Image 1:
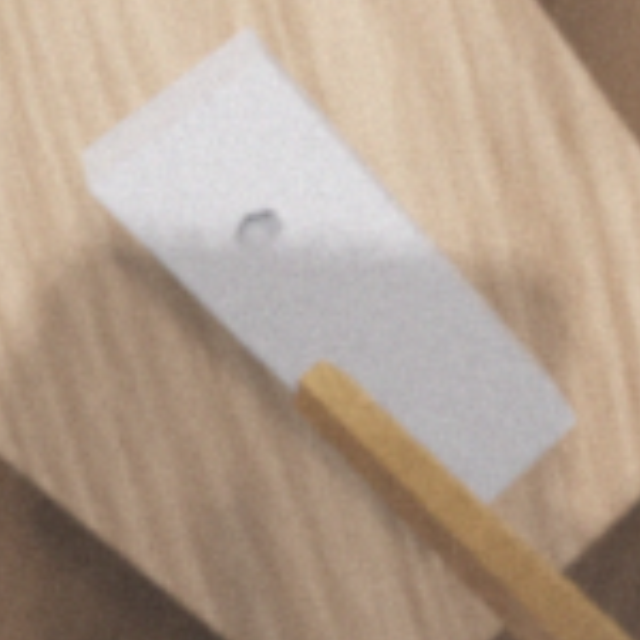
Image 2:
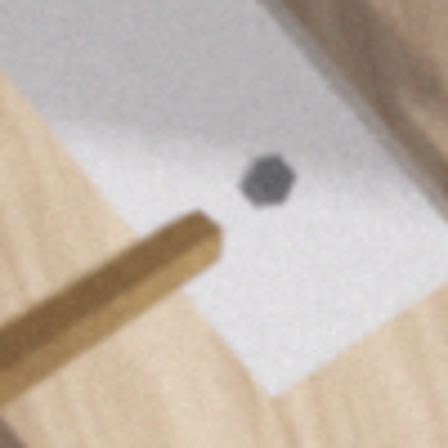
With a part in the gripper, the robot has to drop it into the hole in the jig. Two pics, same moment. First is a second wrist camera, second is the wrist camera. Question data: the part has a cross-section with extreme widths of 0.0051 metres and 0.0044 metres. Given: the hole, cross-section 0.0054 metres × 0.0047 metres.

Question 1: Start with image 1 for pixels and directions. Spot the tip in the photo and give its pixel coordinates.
(316, 385)

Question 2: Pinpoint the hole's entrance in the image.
(259, 230)

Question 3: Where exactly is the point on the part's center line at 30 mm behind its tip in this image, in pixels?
(505, 572)

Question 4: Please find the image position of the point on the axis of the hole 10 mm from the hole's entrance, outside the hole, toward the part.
(278, 282)

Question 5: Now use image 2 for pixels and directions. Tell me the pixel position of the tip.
(197, 238)

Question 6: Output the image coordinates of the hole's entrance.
(266, 181)

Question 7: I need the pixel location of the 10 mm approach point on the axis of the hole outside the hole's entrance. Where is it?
(243, 200)

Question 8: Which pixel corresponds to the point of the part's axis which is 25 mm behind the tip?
(17, 353)

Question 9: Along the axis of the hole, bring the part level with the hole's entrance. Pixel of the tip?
(266, 181)

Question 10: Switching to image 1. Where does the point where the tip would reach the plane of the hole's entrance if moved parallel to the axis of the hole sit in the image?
(259, 230)

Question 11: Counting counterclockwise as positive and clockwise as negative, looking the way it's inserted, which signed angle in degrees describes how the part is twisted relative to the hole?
13.5°

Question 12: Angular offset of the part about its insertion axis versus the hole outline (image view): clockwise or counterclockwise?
counterclockwise

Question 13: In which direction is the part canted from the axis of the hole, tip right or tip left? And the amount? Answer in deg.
Left, 14.9°

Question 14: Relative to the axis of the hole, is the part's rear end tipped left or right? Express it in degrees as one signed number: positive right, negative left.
14.9

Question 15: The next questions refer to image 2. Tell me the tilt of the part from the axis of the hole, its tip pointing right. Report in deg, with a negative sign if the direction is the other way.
12.5

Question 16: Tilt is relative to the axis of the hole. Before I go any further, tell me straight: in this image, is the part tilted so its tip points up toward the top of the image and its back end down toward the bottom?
Yes

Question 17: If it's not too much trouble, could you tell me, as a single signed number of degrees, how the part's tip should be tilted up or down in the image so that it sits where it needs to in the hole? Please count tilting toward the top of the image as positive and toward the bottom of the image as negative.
-8.0°
